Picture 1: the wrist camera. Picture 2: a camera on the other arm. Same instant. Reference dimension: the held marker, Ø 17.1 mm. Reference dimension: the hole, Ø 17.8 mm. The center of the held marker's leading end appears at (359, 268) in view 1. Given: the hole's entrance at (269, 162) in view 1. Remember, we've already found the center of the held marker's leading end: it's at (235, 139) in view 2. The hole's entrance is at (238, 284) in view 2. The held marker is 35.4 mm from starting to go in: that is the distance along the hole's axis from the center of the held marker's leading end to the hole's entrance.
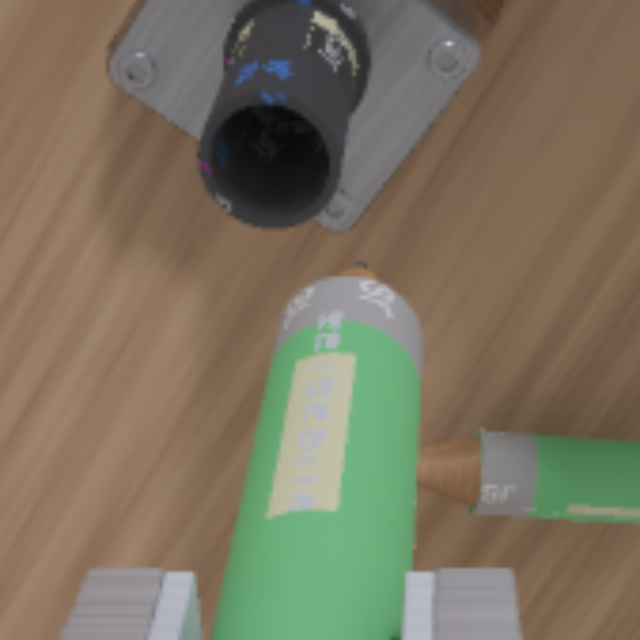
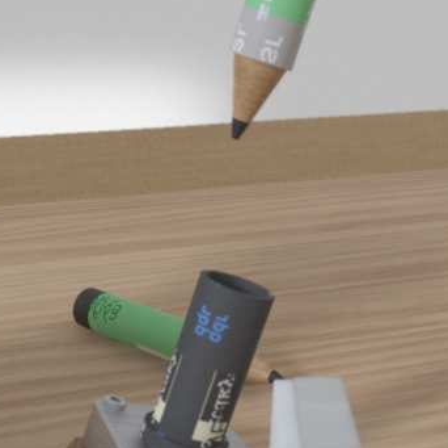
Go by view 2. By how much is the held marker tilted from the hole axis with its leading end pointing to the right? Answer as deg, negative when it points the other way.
0
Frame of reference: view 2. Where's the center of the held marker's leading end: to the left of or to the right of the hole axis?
Left
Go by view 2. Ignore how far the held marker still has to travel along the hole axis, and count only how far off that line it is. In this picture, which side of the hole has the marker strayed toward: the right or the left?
It has strayed toward the left.
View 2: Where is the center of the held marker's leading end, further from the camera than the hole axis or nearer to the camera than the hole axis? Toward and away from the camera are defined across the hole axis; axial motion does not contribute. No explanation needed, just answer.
Further
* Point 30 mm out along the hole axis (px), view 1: (245, 248)
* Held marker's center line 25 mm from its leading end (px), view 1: (348, 359)
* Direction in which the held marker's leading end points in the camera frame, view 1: [0.00, -0.57, 0.82]
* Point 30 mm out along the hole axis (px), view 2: (275, 177)
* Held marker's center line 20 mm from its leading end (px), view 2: (259, 64)
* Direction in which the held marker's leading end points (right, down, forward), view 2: [-0.31, 0.91, 0.29]
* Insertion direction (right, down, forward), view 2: [-0.31, 0.91, 0.28]
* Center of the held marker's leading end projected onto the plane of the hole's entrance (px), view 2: (193, 263)
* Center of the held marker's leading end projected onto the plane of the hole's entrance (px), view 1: (373, 164)
